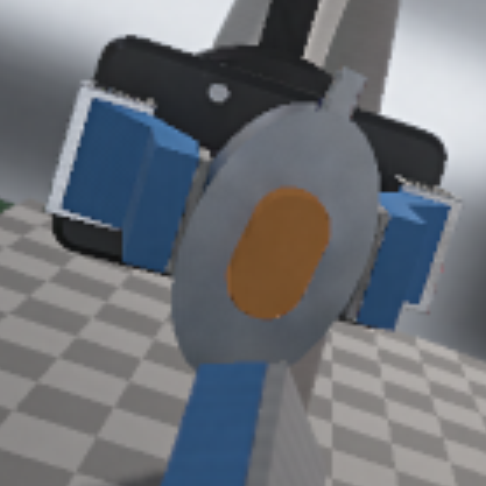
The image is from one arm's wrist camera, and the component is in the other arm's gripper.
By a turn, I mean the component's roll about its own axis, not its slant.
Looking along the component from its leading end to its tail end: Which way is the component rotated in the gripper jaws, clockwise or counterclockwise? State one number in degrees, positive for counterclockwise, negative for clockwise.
-8.3
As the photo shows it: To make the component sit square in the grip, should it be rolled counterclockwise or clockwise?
Counterclockwise
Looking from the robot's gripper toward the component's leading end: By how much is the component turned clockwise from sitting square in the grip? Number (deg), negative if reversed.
-8.3
